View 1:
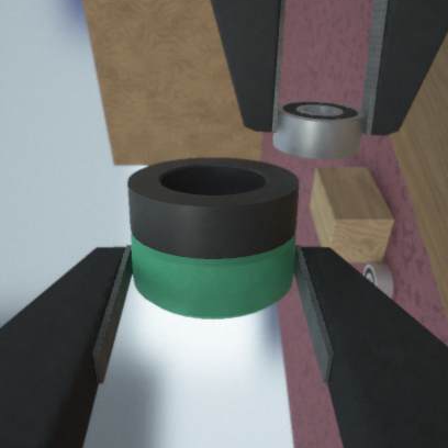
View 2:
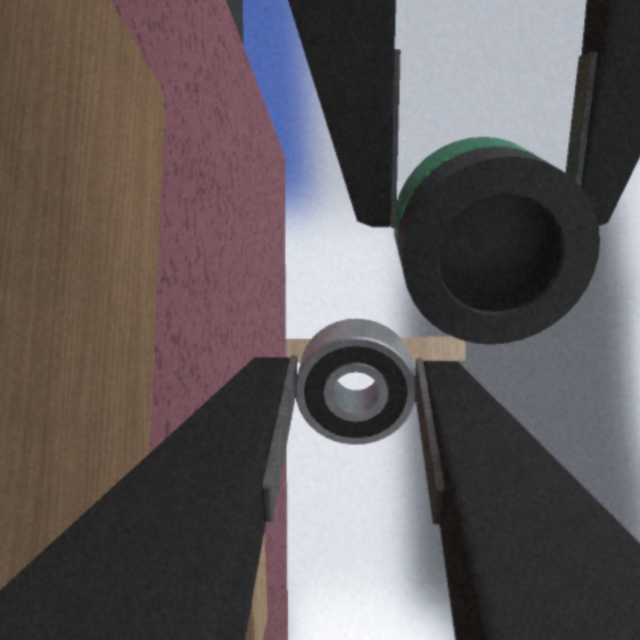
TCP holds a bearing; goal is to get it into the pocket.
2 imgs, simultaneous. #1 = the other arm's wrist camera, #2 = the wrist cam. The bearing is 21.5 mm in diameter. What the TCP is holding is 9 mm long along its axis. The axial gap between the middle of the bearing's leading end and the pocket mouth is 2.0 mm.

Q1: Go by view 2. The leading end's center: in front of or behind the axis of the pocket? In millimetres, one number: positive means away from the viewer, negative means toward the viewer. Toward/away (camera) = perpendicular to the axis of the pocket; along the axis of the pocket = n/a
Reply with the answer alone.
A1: +13.4
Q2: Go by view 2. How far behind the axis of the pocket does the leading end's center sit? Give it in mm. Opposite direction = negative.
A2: +13.4
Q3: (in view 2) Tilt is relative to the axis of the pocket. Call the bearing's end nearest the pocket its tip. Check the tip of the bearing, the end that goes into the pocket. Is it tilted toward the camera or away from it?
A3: Away from it
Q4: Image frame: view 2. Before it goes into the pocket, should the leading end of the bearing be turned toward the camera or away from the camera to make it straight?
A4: toward
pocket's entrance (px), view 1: (213, 177)
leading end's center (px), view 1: (315, 145)
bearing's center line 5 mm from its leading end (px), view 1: (317, 126)
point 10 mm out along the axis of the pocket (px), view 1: (213, 130)
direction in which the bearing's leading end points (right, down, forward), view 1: [-0.03, 0.91, 0.41]
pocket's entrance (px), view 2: (500, 257)
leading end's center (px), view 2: (356, 370)
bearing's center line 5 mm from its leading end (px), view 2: (356, 382)
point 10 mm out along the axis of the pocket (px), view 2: (515, 277)
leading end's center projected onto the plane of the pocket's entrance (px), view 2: (356, 365)
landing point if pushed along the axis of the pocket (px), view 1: (315, 153)
